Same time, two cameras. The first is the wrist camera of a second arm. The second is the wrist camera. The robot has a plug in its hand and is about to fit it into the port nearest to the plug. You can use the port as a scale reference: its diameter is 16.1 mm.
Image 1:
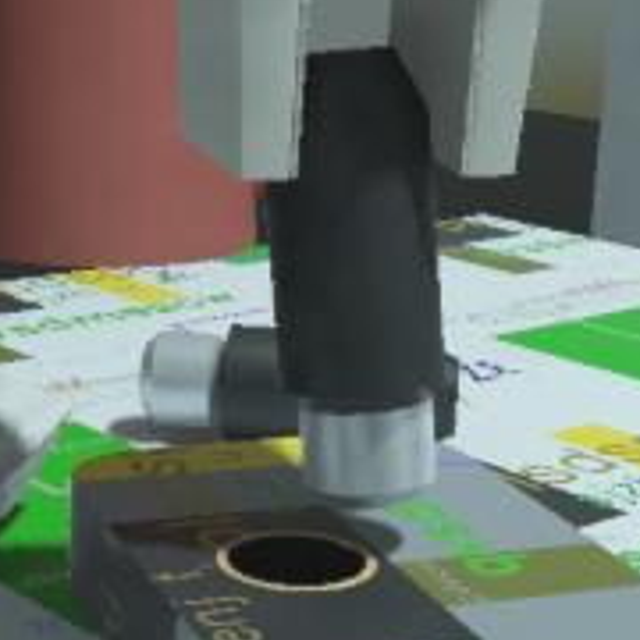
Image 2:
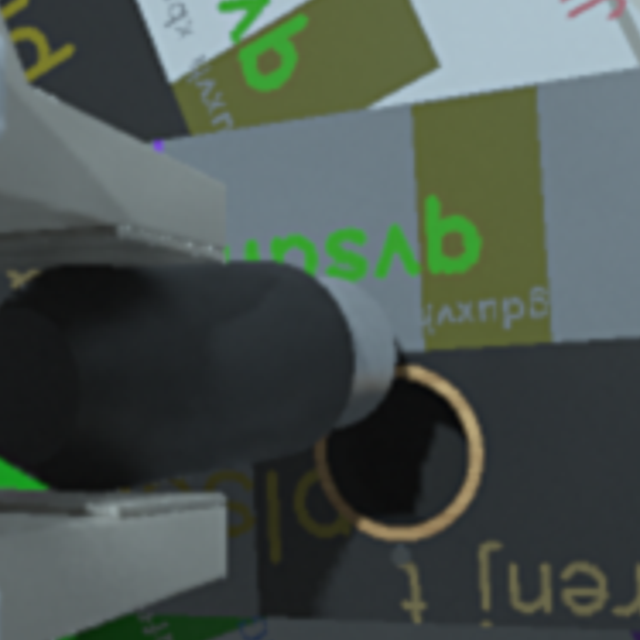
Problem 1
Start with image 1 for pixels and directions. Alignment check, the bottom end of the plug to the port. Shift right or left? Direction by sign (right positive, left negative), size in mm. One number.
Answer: -8

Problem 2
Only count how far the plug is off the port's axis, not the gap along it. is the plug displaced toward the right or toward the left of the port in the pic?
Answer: toward the right

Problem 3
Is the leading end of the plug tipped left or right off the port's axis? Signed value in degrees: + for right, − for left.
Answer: +7

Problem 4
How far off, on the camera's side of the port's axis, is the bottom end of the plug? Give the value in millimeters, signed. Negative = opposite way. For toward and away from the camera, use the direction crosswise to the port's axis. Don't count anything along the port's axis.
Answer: -8

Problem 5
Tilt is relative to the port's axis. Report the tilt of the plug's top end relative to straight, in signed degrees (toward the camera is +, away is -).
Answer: -4°

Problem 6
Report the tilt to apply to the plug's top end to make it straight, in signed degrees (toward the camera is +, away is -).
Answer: +4°

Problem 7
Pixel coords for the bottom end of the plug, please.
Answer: [371, 496]

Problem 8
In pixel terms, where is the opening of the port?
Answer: [296, 560]

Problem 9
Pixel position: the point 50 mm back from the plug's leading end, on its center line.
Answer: [339, 64]

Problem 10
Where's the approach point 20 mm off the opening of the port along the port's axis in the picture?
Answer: [304, 391]

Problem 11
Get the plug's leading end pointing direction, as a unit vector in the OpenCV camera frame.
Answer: [0.09, 0.97, 0.20]

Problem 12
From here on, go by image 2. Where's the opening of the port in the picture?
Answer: [396, 452]

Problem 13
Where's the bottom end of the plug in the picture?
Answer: [336, 350]

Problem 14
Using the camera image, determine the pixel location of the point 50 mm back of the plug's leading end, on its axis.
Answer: [29, 385]

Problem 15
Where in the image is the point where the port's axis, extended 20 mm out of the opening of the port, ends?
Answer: [320, 455]

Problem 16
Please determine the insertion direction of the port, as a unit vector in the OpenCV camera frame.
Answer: [0.54, 0.07, 0.84]

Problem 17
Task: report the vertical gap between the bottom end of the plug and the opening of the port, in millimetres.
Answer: 5 mm

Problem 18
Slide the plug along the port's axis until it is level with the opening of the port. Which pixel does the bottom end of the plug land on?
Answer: [356, 352]

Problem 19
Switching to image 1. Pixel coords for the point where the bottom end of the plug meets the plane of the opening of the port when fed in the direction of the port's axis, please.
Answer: [368, 540]
